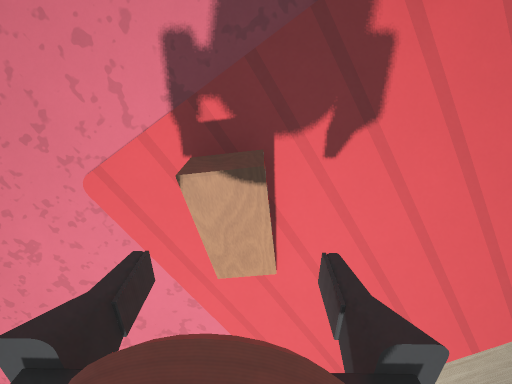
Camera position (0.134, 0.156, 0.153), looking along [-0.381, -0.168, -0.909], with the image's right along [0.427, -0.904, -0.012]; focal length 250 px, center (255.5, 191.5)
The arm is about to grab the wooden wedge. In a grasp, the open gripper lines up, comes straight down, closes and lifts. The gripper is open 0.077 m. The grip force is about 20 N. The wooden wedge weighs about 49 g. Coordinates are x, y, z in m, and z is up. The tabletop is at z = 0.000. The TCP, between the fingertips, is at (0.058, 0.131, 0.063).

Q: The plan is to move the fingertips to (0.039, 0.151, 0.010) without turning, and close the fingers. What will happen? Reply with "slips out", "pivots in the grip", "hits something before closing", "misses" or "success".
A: hits something before closing
